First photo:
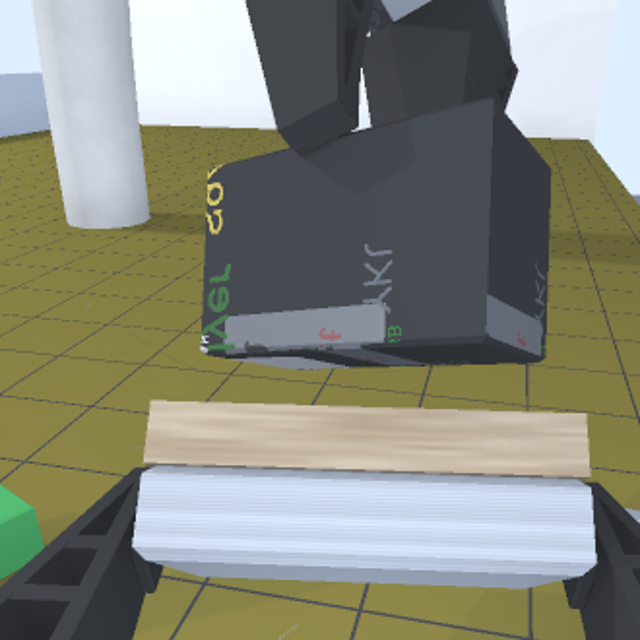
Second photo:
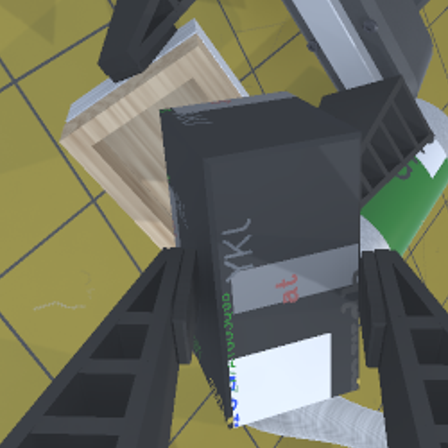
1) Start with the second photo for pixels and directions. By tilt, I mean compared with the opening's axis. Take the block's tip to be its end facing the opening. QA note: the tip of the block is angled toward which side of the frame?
Left

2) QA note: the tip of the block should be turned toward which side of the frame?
Right

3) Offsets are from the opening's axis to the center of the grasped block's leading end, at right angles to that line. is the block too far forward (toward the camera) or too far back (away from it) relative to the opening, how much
too far forward, 2.3 mm

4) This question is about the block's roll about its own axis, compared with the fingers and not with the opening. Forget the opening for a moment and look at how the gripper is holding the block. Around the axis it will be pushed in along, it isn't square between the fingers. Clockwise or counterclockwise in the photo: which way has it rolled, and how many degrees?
counterclockwise, 3 degrees

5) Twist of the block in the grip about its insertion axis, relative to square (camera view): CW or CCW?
CCW

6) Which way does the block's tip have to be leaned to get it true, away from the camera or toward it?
Toward

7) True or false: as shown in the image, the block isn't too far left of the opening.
True

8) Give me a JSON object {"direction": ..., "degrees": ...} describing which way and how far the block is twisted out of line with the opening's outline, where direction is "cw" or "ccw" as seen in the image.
{"direction": "cw", "degrees": 31}

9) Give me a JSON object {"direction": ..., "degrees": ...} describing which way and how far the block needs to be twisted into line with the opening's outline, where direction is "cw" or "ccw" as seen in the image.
{"direction": "ccw", "degrees": 31}

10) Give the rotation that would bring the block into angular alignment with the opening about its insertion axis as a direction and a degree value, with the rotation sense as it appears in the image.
anticlockwise 31 deg
